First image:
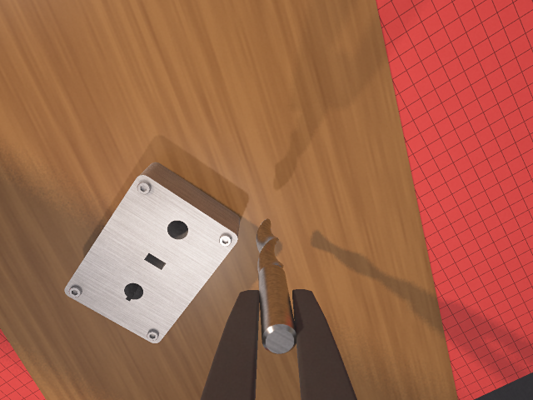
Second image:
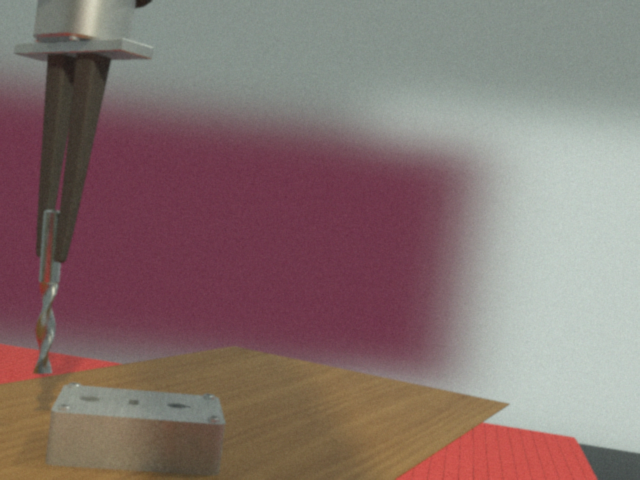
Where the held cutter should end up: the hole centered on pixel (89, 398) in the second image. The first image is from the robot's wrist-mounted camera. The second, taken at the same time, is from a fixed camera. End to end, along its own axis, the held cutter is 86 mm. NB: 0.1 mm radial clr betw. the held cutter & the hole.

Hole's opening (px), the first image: (177, 230)
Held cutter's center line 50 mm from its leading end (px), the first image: (272, 278)
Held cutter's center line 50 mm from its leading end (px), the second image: (49, 278)
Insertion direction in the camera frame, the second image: [-0.12, 0.99, 0.03]
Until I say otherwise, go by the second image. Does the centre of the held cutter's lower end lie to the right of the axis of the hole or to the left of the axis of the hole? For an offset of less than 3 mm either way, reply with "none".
Left
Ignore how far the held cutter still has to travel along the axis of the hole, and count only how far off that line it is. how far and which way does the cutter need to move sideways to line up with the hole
25 mm right
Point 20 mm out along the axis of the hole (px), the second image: (94, 359)
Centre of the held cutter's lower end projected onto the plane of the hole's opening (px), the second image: (41, 379)
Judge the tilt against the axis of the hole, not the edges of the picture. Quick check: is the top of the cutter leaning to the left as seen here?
Yes.
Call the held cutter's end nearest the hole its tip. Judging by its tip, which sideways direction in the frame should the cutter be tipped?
Left
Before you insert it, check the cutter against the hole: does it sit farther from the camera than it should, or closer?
Farther
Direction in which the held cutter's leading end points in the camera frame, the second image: [-0.08, 1.00, 0.02]
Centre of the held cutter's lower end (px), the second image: (42, 372)
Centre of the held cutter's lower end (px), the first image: (266, 228)
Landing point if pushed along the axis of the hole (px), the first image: (265, 225)
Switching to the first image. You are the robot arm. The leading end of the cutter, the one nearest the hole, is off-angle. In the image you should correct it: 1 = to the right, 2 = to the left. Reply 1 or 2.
1
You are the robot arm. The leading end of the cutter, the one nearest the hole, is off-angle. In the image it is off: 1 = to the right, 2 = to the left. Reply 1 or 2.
2
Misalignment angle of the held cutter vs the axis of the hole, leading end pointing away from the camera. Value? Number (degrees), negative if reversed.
2
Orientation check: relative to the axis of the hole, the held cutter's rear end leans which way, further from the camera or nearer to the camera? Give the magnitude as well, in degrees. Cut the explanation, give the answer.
Nearer, 2 deg
